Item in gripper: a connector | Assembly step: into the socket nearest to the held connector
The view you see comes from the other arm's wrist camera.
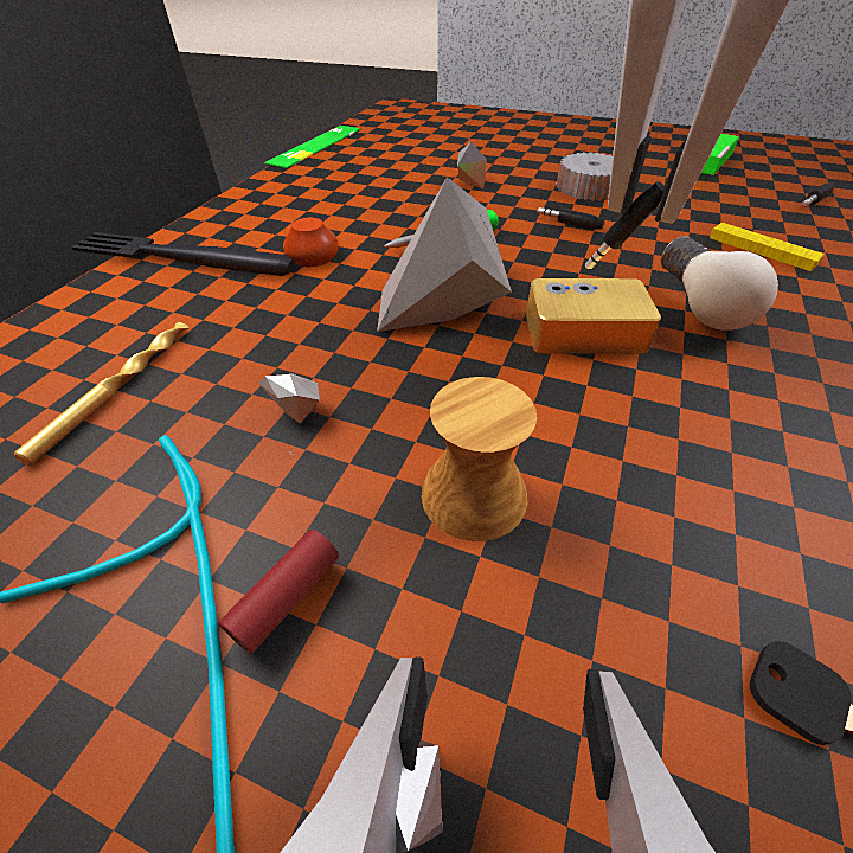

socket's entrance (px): (584,288)
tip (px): (587,266)
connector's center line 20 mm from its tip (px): (621,230)
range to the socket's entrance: 22.7 cm
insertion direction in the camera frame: [0.01, 0.69, 0.73]
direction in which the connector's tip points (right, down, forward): [-0.39, 0.45, 0.80]
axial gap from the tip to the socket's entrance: 0.0084 m
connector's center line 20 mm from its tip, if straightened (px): (599,219)
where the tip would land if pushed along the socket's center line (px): (583,284)
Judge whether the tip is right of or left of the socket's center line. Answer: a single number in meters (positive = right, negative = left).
-0.0007
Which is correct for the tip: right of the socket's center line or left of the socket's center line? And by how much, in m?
0.0007 m left
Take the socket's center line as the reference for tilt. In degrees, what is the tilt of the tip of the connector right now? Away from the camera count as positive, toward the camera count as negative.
+4.9°
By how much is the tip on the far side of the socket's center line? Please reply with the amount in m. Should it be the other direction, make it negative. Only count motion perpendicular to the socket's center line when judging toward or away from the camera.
0.0028
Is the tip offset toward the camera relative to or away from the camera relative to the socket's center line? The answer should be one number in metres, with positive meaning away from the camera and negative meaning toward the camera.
0.0028
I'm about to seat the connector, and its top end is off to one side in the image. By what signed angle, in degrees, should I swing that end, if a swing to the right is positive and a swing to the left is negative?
-27.0°
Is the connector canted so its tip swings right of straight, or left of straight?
Left
